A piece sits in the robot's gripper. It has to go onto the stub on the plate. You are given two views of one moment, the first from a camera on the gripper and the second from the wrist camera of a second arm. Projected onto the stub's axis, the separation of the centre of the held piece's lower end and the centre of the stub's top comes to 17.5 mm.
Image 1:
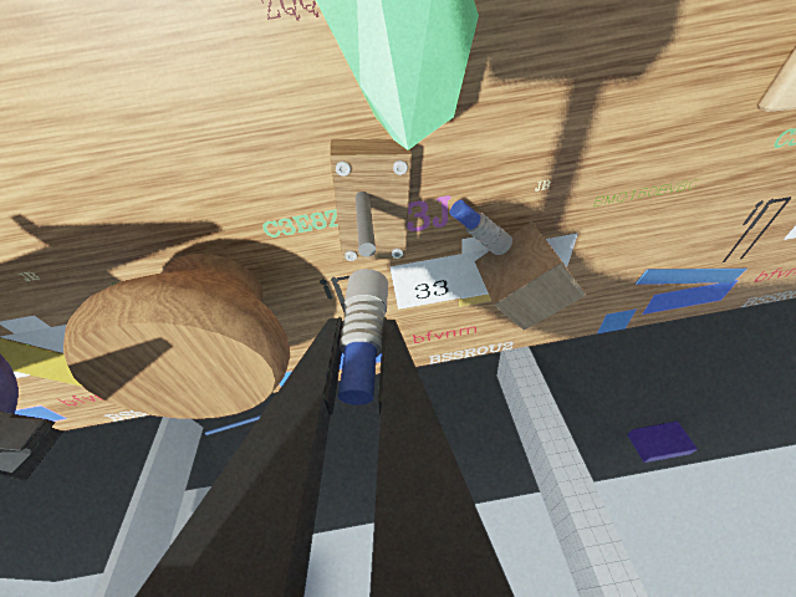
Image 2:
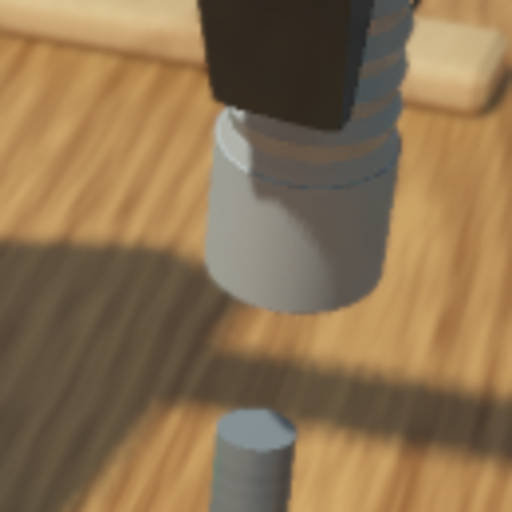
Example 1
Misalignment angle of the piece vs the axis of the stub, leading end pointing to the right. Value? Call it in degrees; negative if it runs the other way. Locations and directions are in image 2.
-1
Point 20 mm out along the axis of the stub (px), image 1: (370, 283)
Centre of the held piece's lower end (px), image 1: (368, 282)
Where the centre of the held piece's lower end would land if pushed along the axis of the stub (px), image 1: (366, 254)
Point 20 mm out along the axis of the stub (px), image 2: (275, 228)

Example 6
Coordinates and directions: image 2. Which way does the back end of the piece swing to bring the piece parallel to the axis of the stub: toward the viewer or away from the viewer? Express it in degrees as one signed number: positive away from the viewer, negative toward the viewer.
9

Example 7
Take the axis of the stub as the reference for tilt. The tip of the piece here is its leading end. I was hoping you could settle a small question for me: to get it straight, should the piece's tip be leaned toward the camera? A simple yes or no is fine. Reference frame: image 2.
Yes

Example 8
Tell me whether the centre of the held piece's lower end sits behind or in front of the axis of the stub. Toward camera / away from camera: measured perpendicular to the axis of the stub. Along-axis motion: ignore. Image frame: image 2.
In front
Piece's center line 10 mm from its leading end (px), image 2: (305, 165)
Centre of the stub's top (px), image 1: (367, 250)
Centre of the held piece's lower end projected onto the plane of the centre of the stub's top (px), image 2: (276, 437)
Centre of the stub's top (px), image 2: (256, 429)
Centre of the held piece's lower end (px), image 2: (293, 262)
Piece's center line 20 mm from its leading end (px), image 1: (363, 325)
